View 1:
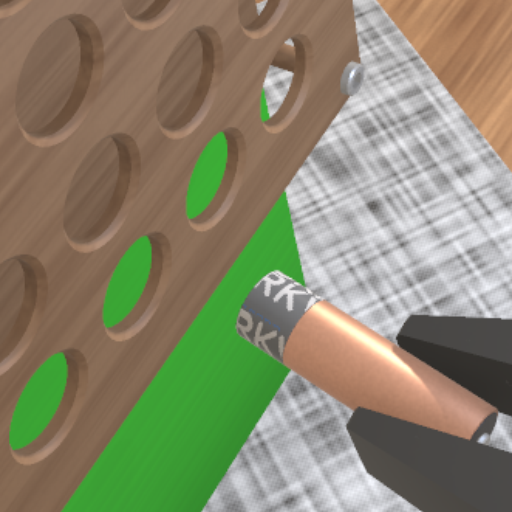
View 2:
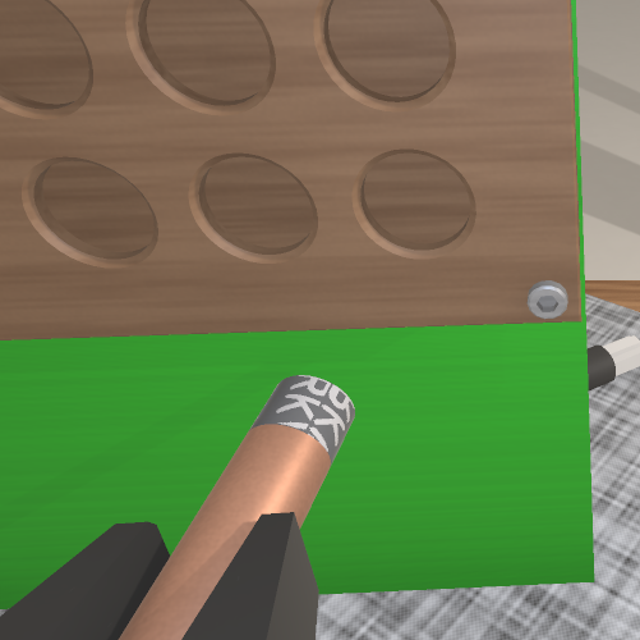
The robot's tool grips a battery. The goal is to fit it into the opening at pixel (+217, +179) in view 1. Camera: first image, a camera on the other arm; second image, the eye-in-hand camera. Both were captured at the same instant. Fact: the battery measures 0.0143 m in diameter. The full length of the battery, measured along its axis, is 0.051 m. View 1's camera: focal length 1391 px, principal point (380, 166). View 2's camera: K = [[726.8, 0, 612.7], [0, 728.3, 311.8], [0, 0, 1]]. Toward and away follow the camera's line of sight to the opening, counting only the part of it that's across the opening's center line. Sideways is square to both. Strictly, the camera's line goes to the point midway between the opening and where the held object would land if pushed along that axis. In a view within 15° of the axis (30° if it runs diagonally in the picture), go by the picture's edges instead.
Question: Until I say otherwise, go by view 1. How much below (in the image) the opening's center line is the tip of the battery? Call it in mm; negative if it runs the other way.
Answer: 17.7

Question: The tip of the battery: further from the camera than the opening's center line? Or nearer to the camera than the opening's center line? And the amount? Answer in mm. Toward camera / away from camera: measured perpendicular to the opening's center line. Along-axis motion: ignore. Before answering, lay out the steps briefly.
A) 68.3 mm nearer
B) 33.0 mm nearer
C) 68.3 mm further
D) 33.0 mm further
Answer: View 1: leading end at (258, 302), opening at (217, 179)
View 2: leading end at (316, 401), opening at (254, 211)
Let g be the gap along the axis, d the offset away from view 1's camera, and s the offset downward in view 1
s ≈ 17.7 mm
In view 1 it looks 15.6 mm out along the axis: 0.89 g + 0.45 d - 0.02 s = 15.6
In view 2 it looks 26.9 mm across the axis (right is positive): 0.96 d - 0.27 s = 26.9
Solving: g = 1.2 mm, d = 33.0 mm
Answer: D

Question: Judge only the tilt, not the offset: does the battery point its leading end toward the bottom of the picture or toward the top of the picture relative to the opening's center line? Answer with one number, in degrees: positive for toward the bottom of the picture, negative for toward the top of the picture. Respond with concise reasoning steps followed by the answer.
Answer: Leading end at (258, 302)
30 mm back along its center line: (386, 385)
If it were straight, that would be at (398, 359)
The difference has a component of 28.7 px toward the bottom of the picture
At about 5.53 px/mm, that's 28.7 / 5.53 = 5.2 mm
Its rear end leans asin(5.2 / 30) = 10° that way, so its leading end points toward the top of the picture
Answer: -10
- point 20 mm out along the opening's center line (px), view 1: (319, 217)
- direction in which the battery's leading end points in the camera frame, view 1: [-0.81, -0.47, 0.35]
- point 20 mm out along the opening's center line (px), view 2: (199, 282)
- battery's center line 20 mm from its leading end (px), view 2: (264, 495)
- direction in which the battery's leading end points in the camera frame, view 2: [0.10, -0.64, 0.76]
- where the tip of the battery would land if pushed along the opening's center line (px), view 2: (318, 397)
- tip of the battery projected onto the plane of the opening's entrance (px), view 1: (252, 300)
